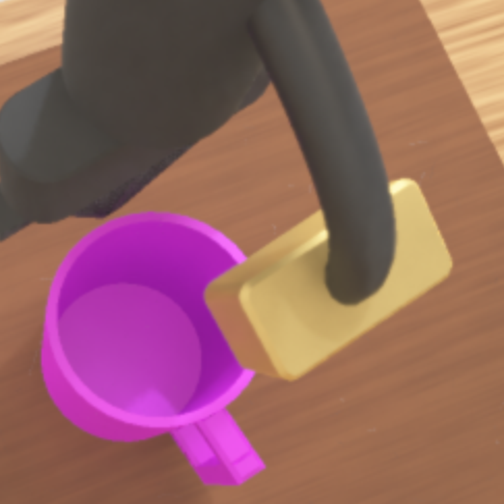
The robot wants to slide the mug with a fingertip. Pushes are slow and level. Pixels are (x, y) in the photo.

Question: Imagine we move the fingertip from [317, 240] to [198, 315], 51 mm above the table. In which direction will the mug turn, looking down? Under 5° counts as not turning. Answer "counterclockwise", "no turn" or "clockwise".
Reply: no turn
